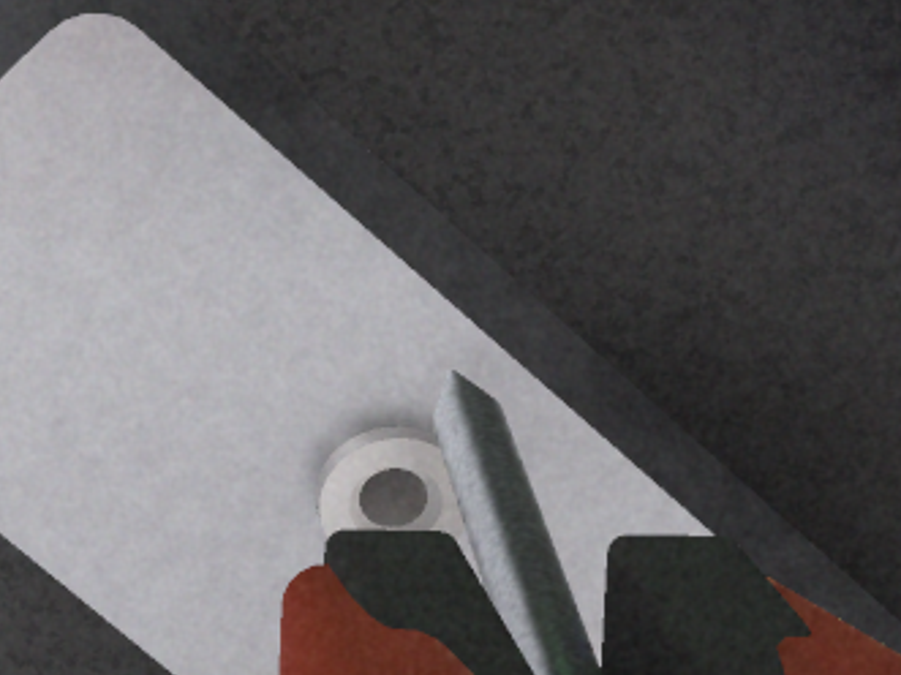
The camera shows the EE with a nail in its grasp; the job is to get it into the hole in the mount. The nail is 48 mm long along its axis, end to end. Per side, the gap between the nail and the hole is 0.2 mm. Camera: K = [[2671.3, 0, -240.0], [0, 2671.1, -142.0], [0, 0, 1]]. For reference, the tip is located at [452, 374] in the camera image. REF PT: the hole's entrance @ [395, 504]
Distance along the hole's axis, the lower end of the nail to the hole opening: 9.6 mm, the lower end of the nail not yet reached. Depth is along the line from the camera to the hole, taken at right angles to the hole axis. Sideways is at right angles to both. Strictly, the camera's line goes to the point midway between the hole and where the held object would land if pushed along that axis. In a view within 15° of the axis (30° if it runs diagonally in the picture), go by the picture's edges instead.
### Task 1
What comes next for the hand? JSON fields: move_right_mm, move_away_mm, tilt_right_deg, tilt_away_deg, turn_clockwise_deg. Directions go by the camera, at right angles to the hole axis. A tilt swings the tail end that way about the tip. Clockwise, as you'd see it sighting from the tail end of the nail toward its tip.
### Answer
{"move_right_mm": -6.1, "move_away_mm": 13.9, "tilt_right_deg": 2, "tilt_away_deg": 5, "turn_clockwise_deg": 0}
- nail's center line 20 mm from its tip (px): [512, 546]
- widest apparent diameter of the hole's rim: 69 px
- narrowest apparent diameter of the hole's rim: 58 px
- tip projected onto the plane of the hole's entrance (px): [419, 295]
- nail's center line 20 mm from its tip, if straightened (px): [535, 571]
